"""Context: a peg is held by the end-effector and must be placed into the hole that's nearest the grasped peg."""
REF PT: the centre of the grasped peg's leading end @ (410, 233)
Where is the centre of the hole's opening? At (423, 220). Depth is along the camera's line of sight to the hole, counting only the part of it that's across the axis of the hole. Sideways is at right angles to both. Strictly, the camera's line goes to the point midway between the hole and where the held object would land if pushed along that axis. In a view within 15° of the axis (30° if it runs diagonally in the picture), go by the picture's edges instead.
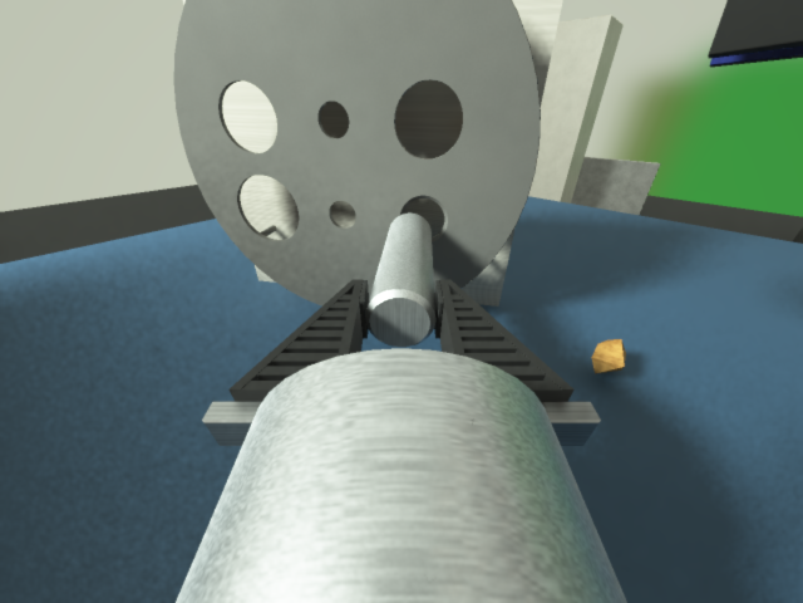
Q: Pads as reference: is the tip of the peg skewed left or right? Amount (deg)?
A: right, 3.7 degrees
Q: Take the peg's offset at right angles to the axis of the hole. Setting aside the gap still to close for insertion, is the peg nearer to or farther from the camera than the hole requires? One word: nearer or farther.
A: farther
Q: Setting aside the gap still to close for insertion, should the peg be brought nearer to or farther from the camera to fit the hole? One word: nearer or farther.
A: nearer
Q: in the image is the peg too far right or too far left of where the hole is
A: too far left
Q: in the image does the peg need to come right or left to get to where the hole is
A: right
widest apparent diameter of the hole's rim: 42 px
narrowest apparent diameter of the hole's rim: 41 px
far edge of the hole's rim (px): (414, 238)
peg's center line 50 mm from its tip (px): (405, 270)
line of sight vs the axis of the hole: 18.6 degrees
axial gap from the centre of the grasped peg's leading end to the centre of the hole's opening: 7.0 mm
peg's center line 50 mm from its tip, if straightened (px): (392, 268)
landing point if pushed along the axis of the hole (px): (412, 229)
